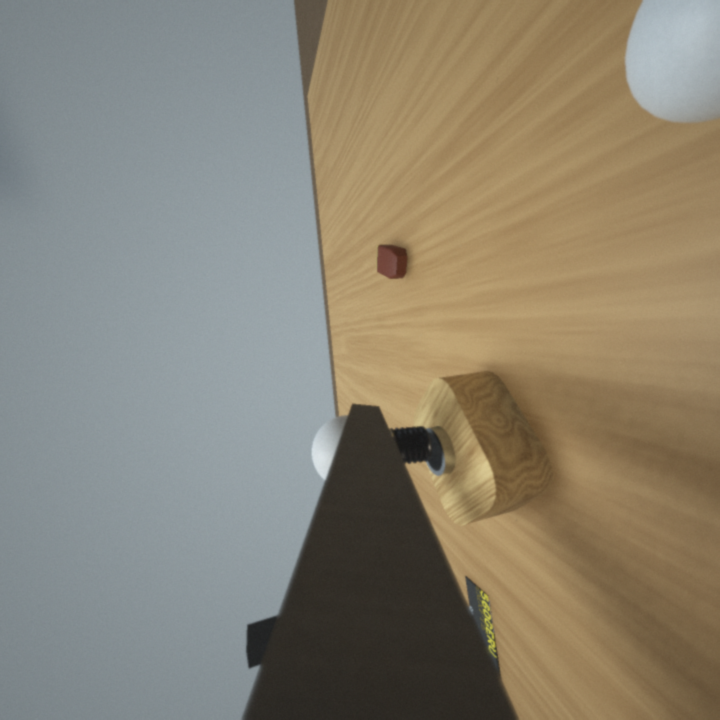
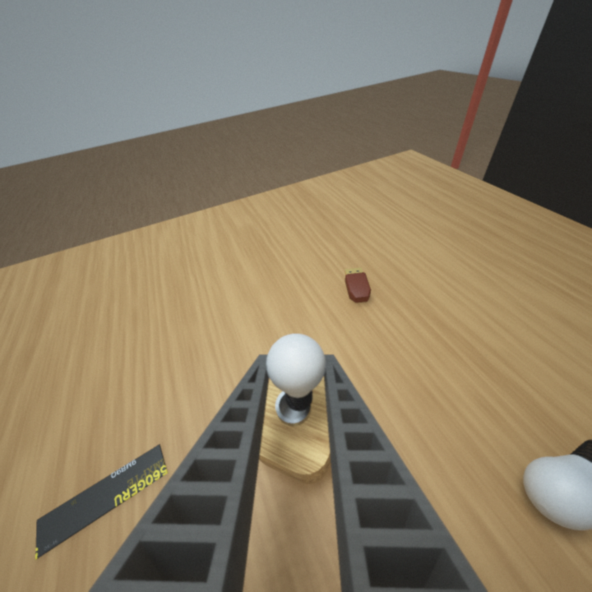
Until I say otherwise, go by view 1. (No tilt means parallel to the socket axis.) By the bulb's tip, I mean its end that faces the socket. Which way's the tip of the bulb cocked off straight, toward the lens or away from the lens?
Toward
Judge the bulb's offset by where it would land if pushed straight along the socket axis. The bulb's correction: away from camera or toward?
Away from the camera.
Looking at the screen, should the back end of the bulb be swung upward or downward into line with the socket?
downward
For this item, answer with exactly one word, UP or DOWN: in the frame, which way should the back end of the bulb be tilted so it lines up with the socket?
DOWN
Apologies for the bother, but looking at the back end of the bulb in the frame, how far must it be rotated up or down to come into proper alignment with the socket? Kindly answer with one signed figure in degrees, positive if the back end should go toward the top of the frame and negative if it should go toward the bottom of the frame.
-5.5°
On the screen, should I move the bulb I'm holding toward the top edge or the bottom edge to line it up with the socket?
bottom
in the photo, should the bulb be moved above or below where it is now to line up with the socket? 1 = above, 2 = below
2
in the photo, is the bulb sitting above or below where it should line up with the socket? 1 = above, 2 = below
1
